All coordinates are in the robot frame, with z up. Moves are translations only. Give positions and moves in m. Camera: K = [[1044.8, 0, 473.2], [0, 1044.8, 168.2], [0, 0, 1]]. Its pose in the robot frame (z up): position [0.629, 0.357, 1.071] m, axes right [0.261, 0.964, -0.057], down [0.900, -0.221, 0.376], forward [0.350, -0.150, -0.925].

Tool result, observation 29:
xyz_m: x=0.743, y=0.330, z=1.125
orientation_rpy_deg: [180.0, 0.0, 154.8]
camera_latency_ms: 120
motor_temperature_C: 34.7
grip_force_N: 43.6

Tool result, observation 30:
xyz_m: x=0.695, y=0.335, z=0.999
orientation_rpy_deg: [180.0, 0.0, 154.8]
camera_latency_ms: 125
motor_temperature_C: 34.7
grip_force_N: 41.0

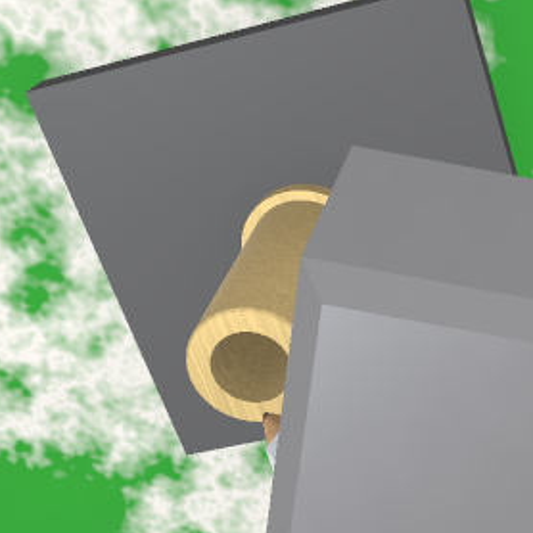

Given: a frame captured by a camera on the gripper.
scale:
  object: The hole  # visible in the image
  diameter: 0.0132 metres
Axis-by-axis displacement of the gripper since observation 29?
x=-0.048, y=0.005, z=-0.126
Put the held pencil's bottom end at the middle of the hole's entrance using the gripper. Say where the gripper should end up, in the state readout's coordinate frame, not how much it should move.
x=0.687, y=0.335, z=0.998
